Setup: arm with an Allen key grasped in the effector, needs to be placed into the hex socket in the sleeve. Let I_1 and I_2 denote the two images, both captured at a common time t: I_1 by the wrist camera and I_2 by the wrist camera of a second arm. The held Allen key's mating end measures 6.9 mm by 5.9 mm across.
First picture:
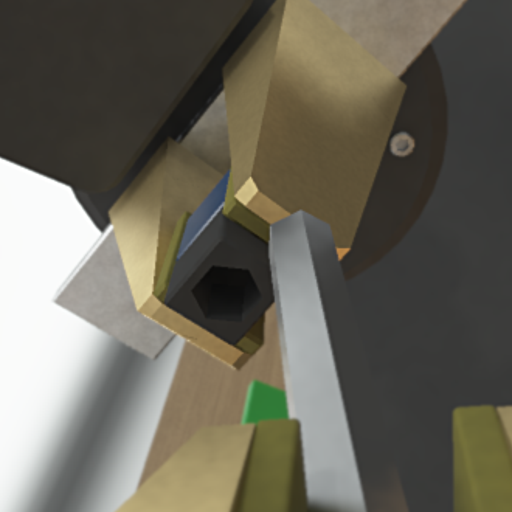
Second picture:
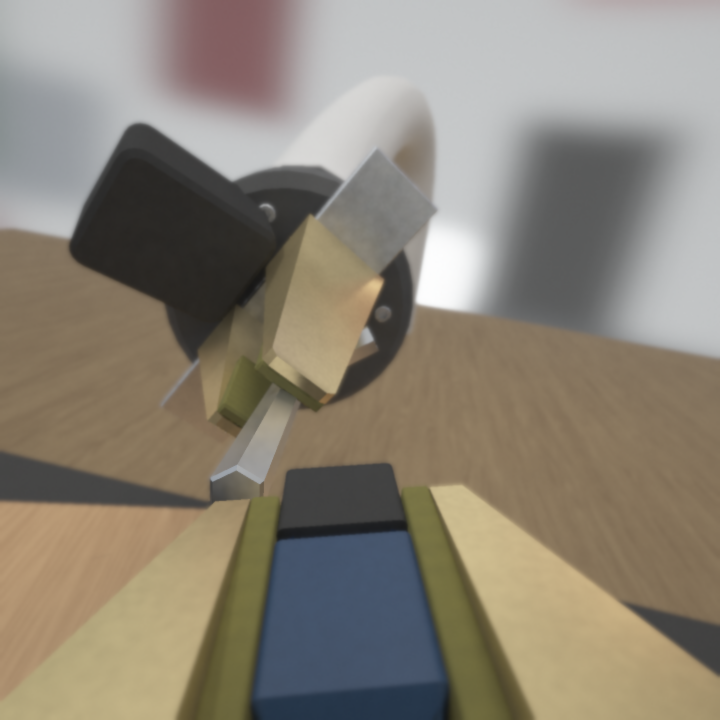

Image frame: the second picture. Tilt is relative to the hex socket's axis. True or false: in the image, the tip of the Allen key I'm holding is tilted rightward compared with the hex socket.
False
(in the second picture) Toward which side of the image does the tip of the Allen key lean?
Left
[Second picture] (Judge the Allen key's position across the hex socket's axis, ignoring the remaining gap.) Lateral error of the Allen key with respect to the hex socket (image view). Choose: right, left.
Left
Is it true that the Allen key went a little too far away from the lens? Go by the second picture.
Yes
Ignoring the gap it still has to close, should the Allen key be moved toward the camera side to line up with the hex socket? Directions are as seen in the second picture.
Yes
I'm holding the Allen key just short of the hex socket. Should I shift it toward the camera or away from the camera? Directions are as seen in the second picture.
I should shift it toward the camera.
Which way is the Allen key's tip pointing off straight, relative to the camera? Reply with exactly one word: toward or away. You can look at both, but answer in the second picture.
toward
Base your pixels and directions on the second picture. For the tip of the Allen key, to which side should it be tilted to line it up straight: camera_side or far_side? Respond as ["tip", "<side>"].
["tip", "far_side"]
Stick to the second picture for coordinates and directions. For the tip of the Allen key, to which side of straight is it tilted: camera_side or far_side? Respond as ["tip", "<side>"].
["tip", "camera_side"]
